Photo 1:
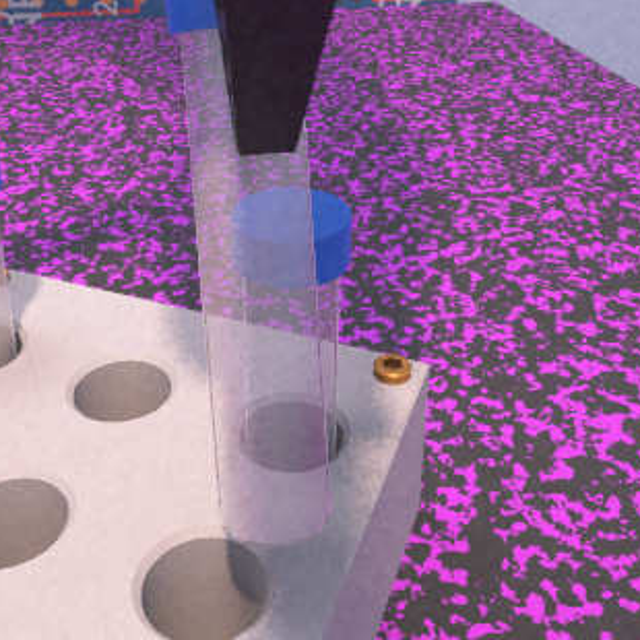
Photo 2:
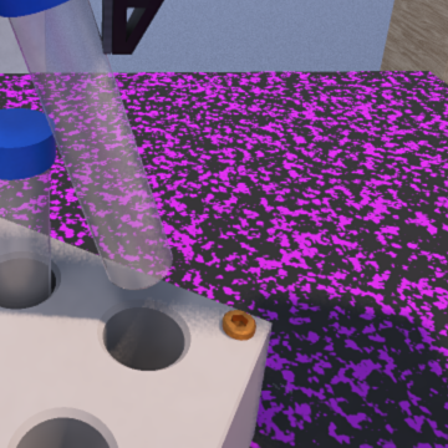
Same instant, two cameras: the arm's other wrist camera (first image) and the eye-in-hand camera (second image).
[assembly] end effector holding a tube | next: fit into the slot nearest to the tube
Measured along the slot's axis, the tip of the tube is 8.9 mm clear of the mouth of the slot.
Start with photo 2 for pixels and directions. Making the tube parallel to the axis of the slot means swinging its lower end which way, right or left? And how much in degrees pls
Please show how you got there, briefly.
Lower end at (140, 266)
50 mm back along its center line: (66, 60)
If it were straight, that would be at (152, 45)
The difference has a component of 83.5 px left
At about 5.51 px/mm, that's 83.5 / 5.51 = 15.2 mm
Its upper end leans asin(15.2 / 50) = 18° that way, so its lower end points right
So: left, 18°
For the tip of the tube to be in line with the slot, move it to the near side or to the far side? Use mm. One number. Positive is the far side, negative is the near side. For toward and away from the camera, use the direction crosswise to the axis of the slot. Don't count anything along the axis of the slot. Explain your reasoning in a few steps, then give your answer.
Photo 2: lower end at (140, 266), slot at (143, 332)
Photo 1: lower end at (276, 519), slot at (205, 581)
Let g be the gap along the axis, d the offset away from photo 2's camera, and s the offset to the right in photo 2
s ≈ -1.4 mm
In photo 2 it looks 12.9 mm out along the axis: 0.7 g + 0.71 d + 0.01 s = 12.9
In photo 1 it looks 9.4 mm across the axis (right is positive): 1.0 d - 0.09 s = 9.4
Solving: g = 9.0 mm, d = 9.3 mm
So: -9.3
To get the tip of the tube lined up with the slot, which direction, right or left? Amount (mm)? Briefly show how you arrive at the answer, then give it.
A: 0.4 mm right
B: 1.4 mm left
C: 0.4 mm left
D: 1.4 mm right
Lower end at (140, 266), slot at (143, 332)
Gap along the axis ≈ 8.9 mm
Pushed straight in, it lands at (138, 299)
Its miss has a component of 6.6 px left
Scale that way ≈ 4.78 px/mm
Offset = 6.6 / 4.78 = 1.4 mm
So: D
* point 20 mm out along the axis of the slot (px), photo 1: (199, 461)
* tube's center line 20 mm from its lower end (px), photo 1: (264, 368)
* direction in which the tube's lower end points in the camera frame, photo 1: [0.07, 0.99, 0.09]
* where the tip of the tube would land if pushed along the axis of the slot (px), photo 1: (276, 570)
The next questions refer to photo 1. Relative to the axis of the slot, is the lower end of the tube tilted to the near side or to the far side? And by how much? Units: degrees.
near side, 18°
